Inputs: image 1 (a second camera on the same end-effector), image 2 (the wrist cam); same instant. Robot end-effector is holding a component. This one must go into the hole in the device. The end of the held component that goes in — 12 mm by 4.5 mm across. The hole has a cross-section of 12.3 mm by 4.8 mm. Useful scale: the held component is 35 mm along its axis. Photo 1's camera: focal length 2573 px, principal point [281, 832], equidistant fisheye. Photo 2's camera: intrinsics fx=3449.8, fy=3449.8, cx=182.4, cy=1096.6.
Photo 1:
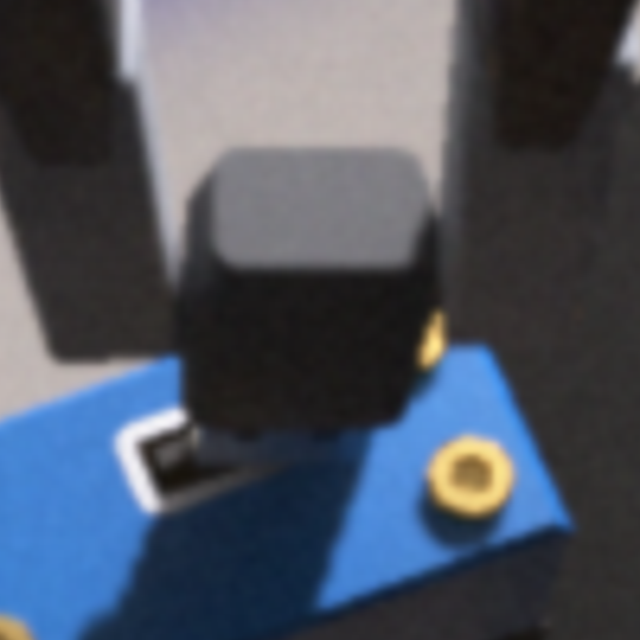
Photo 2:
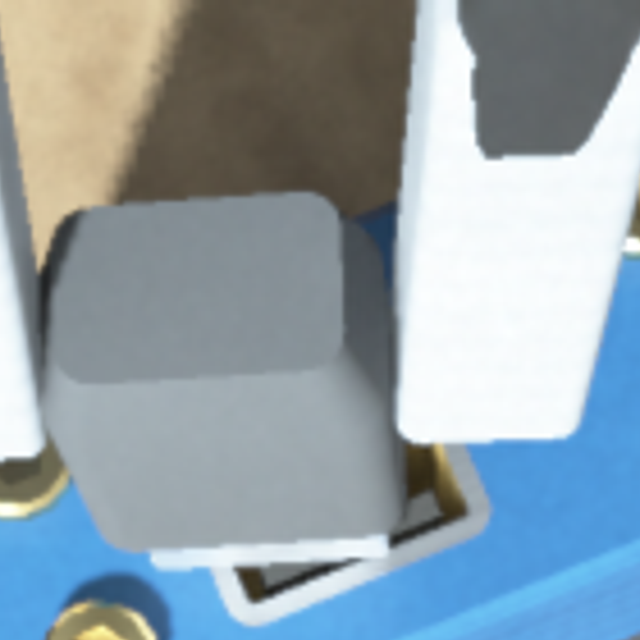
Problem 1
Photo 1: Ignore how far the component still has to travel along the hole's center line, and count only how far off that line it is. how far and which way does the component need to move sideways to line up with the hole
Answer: 4 mm left

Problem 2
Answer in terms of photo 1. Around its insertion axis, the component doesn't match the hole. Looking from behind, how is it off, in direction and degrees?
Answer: Clockwise by 20.4°

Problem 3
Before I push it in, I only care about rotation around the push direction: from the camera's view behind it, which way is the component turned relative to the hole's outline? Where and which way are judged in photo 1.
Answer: Clockwise

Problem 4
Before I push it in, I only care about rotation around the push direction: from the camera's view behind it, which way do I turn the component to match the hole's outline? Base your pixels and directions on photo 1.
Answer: Counterclockwise

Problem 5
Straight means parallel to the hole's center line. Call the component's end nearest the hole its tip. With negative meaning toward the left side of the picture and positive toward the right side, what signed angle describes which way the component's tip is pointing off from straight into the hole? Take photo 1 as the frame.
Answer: -3.1°

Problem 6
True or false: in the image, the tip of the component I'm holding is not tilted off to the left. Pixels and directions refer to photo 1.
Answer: False
